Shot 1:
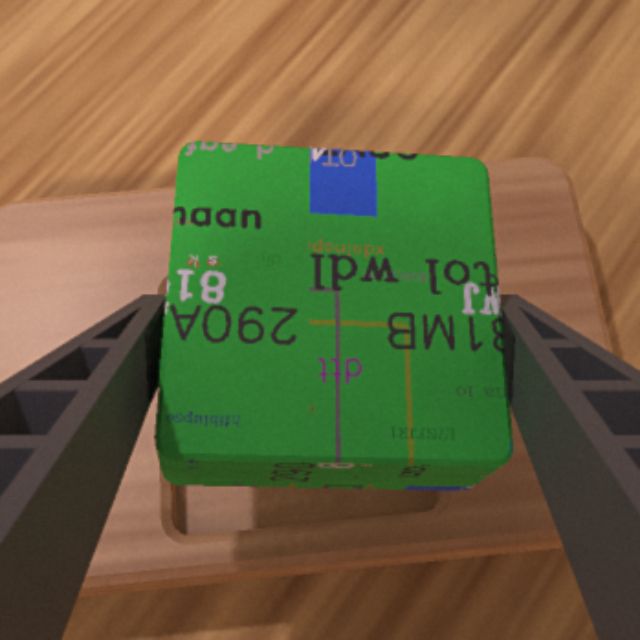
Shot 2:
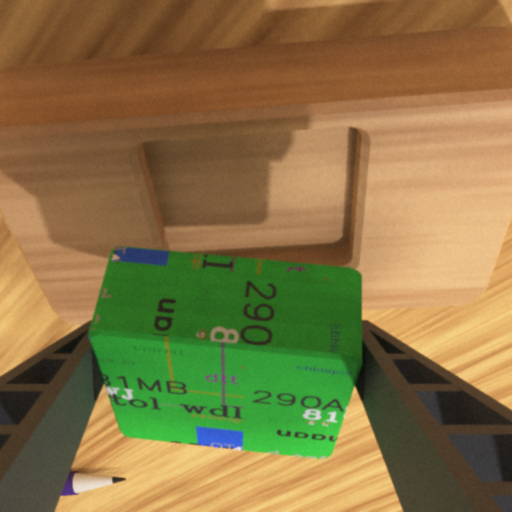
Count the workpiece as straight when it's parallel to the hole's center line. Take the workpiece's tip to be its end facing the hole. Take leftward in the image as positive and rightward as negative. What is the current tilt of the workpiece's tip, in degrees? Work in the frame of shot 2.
-7°
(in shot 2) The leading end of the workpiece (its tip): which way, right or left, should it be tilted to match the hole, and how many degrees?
Left, 7°
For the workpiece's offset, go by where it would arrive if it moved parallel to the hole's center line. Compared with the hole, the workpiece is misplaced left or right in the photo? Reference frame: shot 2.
Left
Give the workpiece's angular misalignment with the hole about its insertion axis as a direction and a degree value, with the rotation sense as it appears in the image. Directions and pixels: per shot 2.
clockwise 5 deg
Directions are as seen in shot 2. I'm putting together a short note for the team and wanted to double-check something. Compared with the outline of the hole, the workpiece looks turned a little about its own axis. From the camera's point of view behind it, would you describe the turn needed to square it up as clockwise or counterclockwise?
Counterclockwise
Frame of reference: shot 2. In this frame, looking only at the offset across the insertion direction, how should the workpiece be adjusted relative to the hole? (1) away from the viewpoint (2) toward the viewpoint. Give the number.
2
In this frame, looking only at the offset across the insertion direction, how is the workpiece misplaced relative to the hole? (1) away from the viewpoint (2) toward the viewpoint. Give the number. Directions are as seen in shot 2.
1
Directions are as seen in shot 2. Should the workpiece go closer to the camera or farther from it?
Closer
